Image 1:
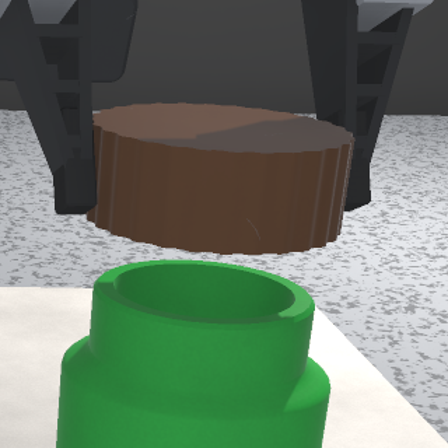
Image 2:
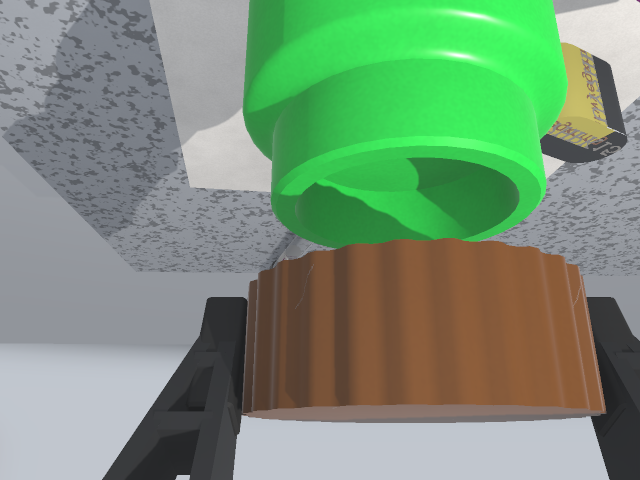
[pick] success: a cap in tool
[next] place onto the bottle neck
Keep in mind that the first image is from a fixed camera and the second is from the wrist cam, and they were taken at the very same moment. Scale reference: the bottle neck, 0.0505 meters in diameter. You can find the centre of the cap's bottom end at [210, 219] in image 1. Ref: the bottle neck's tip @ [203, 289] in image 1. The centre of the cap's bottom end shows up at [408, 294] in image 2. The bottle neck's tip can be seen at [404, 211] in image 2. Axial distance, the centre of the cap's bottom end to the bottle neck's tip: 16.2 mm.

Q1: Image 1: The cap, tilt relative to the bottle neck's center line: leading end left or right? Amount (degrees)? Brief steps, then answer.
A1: Leading end at [210, 219]
20 mm back along its center line: [220, 129]
If it were straight, that would be at [220, 129]
The difference has a component of 0.1 px left
At about 4.65 px/mm, that's 0.1 / 4.65 = 0.0 mm
Its tail end leans asin(0.0 / 20) = 0° that way
So: 0°
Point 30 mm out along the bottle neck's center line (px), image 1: [218, 157]
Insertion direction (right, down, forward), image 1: [-0.05, 0.91, 0.41]
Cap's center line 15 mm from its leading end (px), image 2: [412, 380]
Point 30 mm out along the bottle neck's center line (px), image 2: [413, 373]
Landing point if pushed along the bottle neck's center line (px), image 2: [403, 211]
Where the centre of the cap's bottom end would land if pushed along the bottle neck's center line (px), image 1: [203, 289]
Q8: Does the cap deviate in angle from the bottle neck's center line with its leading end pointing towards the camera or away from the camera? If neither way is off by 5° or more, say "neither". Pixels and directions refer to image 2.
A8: neither
